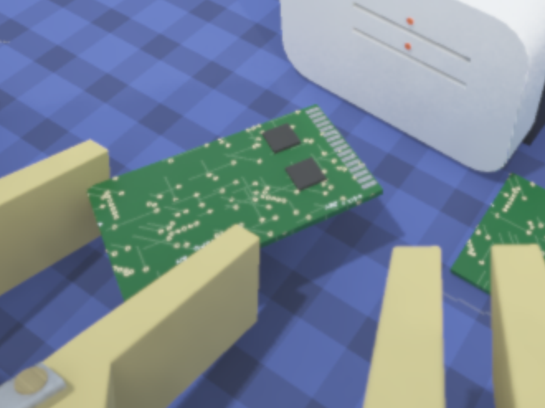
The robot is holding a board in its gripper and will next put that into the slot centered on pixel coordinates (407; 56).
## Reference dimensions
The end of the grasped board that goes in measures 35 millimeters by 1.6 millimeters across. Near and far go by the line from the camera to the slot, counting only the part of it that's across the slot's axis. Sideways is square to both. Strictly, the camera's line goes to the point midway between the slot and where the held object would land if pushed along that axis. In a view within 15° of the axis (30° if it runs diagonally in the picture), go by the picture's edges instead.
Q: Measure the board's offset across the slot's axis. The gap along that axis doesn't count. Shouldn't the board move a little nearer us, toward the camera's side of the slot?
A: Yes
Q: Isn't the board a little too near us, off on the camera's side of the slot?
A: No
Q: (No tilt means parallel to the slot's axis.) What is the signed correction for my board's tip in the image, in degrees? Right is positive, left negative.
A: -24°
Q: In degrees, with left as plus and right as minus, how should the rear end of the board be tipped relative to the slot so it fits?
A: -24°
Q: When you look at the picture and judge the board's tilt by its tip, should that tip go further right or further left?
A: The tip should go further left.
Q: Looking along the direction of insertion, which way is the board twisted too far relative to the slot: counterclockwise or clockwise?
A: counterclockwise
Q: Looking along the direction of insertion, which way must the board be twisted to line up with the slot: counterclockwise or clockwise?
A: clockwise
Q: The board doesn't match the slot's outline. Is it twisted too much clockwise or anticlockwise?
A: anticlockwise
